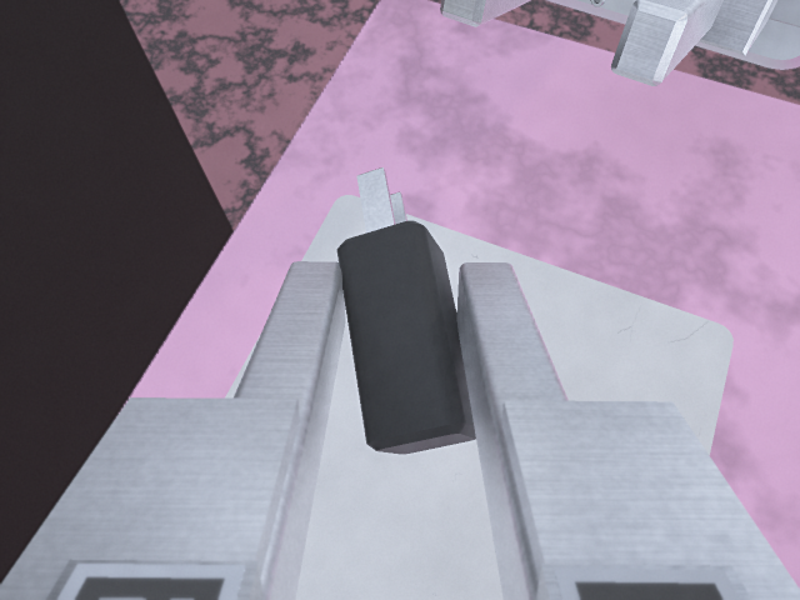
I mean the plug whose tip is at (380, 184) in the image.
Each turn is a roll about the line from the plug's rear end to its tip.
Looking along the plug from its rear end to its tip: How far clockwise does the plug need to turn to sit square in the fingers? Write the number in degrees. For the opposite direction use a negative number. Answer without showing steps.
+18

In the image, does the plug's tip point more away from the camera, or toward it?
Away

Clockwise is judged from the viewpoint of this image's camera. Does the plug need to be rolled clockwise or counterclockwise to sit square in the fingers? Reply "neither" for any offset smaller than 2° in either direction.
Clockwise
